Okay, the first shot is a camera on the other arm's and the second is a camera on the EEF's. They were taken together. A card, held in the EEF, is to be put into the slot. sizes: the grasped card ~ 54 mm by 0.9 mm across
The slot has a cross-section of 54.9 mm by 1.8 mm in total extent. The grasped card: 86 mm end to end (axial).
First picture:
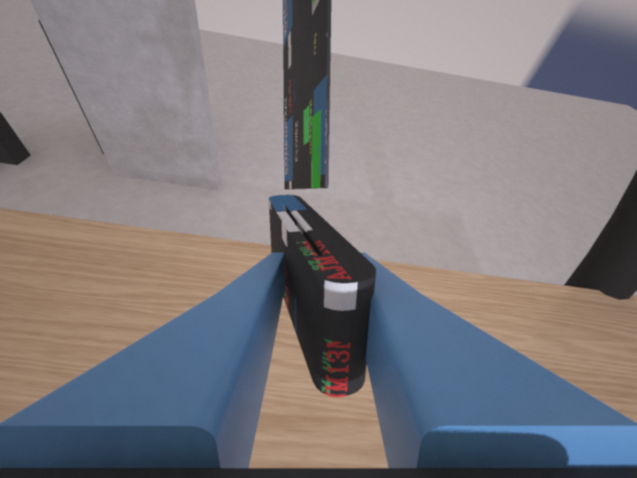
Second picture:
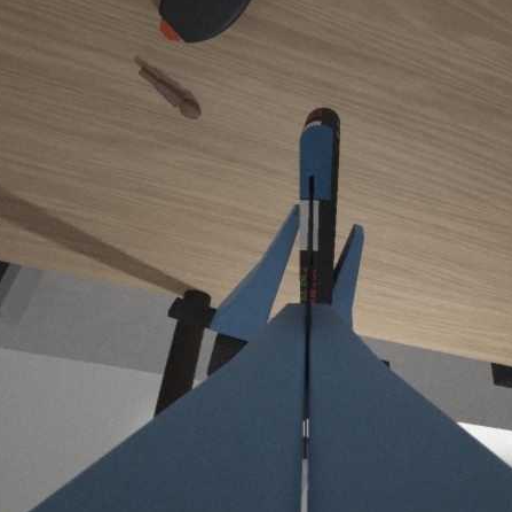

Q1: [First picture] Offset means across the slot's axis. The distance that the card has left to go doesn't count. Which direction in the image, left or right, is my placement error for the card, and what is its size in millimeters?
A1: Right, 1 mm
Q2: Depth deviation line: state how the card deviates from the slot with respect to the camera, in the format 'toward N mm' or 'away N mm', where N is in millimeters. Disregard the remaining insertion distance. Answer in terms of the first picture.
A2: toward 2 mm
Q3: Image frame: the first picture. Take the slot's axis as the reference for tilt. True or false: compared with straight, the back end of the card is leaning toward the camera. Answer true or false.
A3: false
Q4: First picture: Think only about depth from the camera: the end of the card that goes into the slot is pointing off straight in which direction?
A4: Toward the camera
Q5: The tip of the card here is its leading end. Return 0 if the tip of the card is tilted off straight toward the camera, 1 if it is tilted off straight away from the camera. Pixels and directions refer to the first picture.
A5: 0
